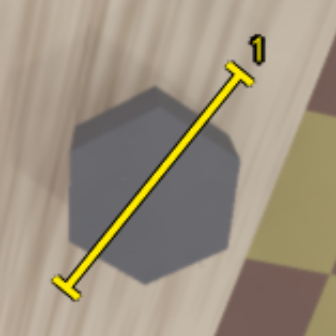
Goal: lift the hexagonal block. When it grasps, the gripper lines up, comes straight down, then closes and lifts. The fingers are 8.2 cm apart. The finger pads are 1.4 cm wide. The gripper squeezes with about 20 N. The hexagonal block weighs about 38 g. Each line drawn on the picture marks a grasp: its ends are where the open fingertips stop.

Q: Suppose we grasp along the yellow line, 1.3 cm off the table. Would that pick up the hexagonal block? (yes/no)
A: yes
